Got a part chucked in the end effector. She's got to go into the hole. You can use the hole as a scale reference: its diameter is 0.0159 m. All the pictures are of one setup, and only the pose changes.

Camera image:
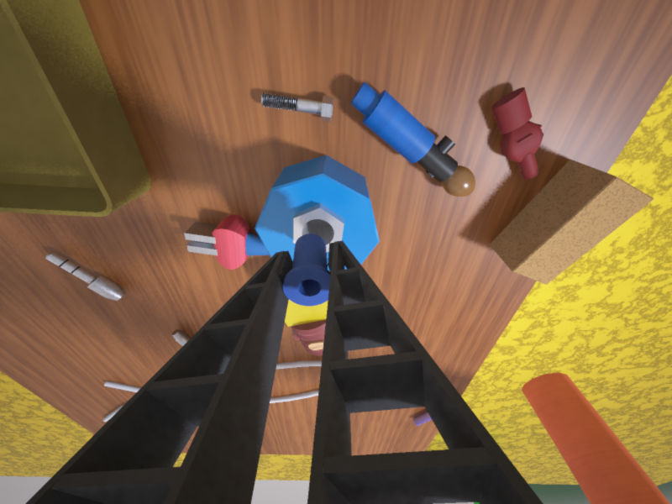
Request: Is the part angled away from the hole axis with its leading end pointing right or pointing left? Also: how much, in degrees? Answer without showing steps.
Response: left, 5°

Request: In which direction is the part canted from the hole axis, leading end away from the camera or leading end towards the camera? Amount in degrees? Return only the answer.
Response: away, 2°

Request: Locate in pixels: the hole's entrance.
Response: [318, 233]

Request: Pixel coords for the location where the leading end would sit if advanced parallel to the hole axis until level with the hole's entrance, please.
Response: [312, 234]

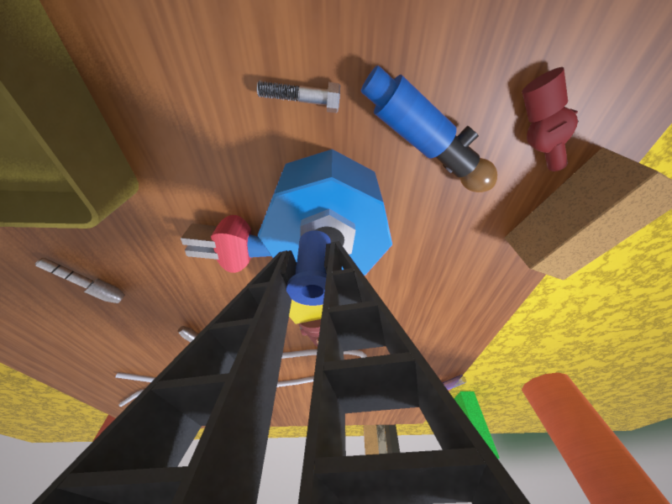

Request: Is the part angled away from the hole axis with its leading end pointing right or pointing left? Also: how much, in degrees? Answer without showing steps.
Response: left, 1°

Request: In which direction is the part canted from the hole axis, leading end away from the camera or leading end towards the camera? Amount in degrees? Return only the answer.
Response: towards, 3°

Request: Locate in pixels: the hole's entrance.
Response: [327, 240]

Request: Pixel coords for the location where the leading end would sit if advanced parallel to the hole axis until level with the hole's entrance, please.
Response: [315, 241]

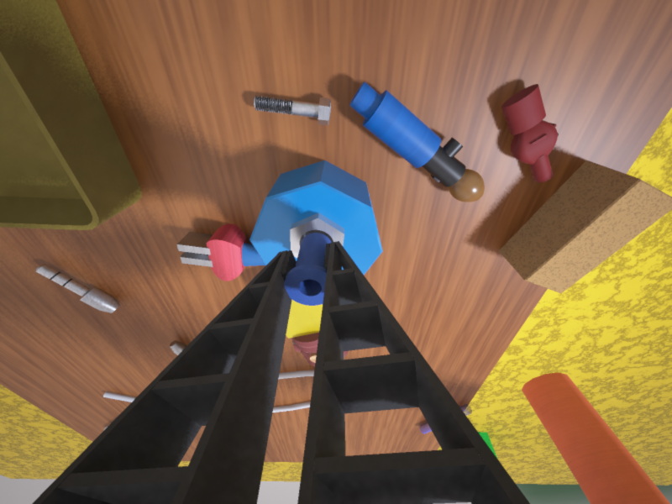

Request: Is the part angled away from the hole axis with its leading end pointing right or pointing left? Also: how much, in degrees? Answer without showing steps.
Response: 0°

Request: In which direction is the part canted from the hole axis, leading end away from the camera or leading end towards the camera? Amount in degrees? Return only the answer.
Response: 0°

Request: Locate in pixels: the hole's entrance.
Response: [316, 244]

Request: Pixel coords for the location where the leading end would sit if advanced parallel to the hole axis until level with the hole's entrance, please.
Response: [316, 244]

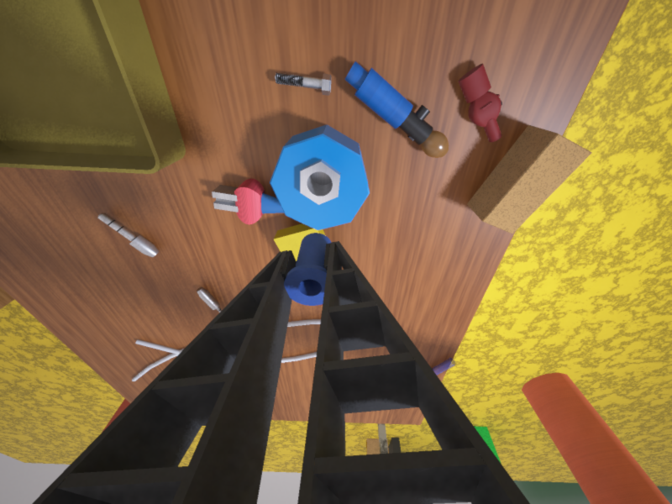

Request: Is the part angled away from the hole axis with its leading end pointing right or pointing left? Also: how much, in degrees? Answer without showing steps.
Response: left, 1°

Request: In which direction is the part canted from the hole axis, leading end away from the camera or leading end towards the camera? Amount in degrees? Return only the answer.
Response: away, 1°

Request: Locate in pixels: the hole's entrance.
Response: [319, 184]

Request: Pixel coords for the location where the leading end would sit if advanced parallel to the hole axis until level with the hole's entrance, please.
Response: [325, 196]

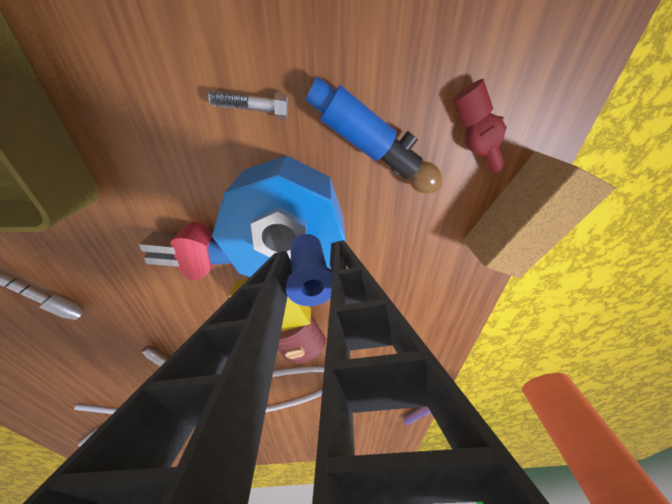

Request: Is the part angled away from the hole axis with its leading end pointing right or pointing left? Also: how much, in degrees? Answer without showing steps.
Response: left, 8°

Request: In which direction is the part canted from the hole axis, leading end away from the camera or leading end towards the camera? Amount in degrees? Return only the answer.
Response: away, 2°

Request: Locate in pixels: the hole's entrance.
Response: [279, 238]

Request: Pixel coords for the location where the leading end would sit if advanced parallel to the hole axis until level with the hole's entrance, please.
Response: [306, 241]

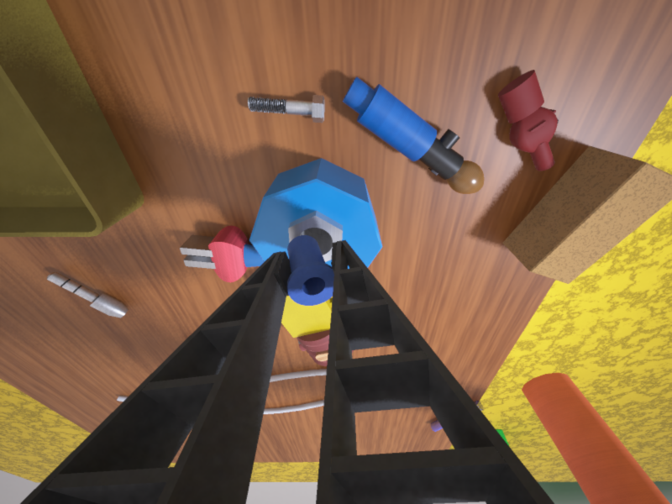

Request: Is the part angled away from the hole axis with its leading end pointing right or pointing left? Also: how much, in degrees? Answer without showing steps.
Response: left, 15°

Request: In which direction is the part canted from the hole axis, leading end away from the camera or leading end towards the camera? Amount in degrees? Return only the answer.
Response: away, 7°

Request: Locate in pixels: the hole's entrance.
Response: [315, 242]

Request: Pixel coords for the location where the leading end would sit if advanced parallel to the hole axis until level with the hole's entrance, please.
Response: [303, 246]

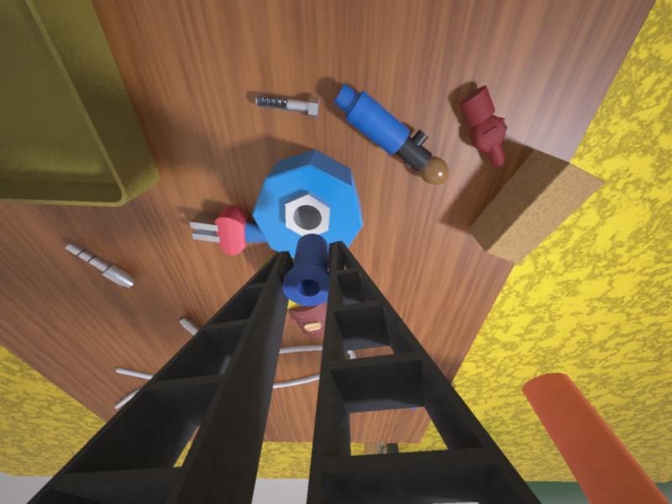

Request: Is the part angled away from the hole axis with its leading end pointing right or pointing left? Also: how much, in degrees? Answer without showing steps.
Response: left, 3°

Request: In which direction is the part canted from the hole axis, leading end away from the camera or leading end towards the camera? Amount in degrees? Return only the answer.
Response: away, 1°

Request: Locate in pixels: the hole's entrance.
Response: [307, 217]

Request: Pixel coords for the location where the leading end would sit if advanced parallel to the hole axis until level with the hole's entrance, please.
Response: [317, 216]

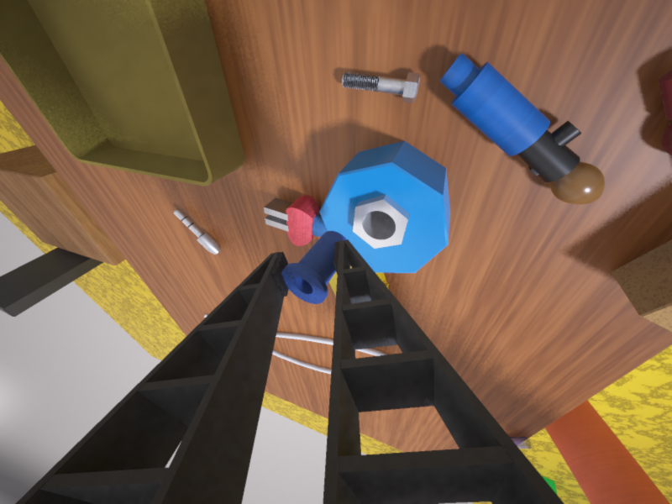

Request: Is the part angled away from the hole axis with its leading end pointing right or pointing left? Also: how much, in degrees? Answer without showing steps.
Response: right, 5°

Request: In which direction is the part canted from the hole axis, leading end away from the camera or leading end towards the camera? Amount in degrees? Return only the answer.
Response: towards, 3°

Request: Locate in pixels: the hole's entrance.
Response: [378, 225]

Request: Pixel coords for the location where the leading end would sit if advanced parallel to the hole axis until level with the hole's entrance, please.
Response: [346, 226]
